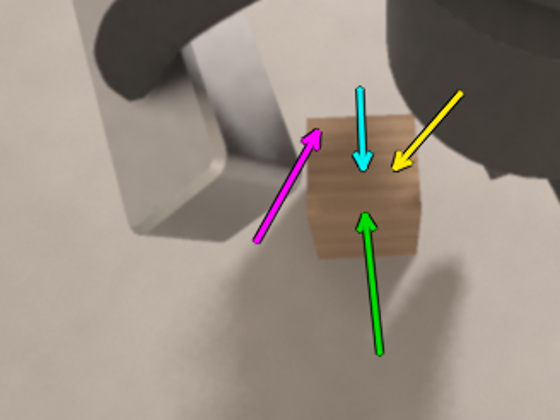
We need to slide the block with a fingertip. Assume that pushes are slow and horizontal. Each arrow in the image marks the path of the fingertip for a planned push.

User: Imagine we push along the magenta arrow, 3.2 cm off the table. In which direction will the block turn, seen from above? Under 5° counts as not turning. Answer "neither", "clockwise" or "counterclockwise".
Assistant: clockwise
